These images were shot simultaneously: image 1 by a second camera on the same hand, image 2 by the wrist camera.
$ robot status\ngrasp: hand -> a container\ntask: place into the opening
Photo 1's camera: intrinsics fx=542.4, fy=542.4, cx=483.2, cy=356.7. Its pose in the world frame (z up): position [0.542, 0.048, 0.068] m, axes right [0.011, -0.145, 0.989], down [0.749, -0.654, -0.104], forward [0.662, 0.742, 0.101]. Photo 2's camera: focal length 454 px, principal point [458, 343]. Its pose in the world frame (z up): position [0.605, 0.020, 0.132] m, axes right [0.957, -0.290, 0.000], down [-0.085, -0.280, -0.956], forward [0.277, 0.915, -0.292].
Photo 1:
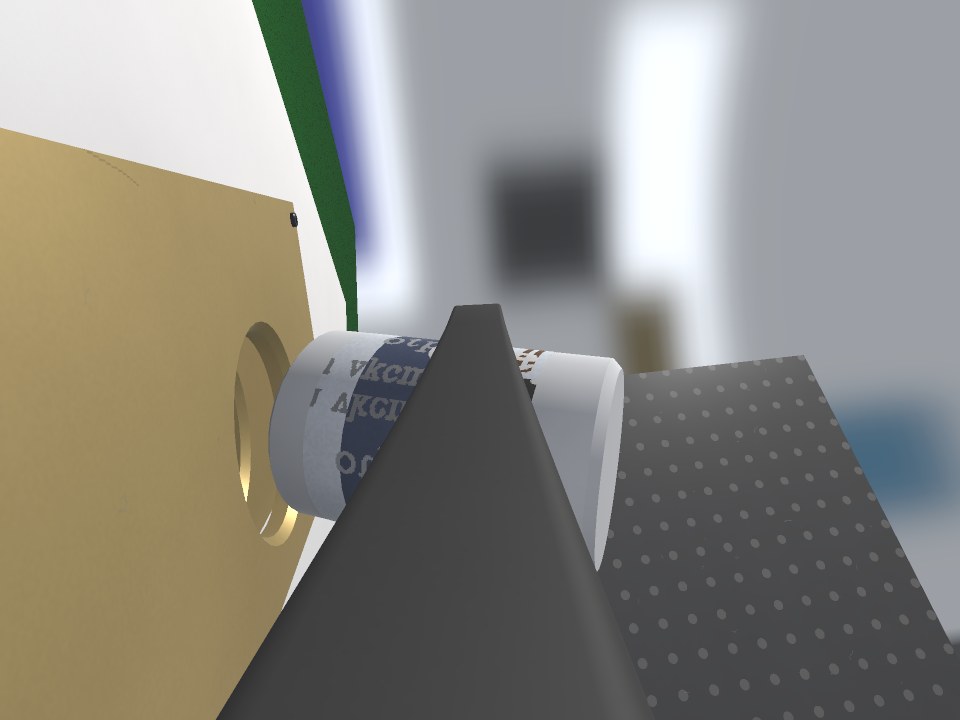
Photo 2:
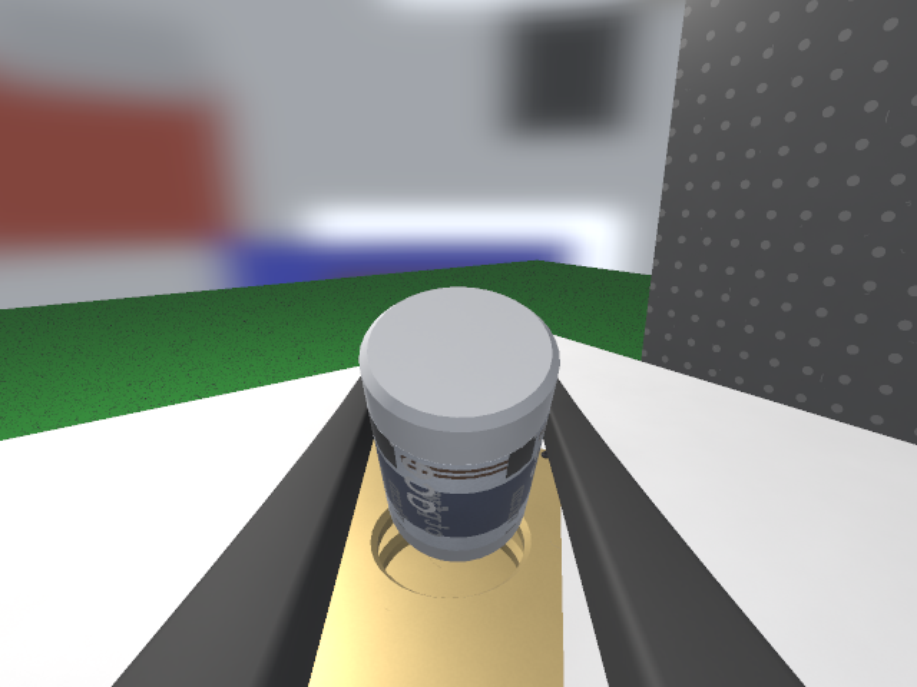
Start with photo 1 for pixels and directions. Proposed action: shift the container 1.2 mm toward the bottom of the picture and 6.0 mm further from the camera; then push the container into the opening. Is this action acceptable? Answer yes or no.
No. That move goes the wrong way. Tilt the container's rear end 14° toward the top of the picture and 24° further from the camera, pivoting on its leading end. Shift the container 1.2 mm toward the bottom of the picture and 6.0 mm nearer to the camera. Then push it straight in.
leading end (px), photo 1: [326, 420]
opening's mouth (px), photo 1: [274, 430]
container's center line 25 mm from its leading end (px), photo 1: [418, 435]
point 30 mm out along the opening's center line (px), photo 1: [404, 416]
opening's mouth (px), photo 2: [451, 532]
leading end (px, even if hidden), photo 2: [457, 493]
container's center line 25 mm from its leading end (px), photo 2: [457, 451]
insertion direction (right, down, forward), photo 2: [0.00, 0.96, 0.29]
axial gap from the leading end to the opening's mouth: 10.7 mm
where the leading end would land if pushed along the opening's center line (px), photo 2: [457, 520]
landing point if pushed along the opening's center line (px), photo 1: [281, 425]
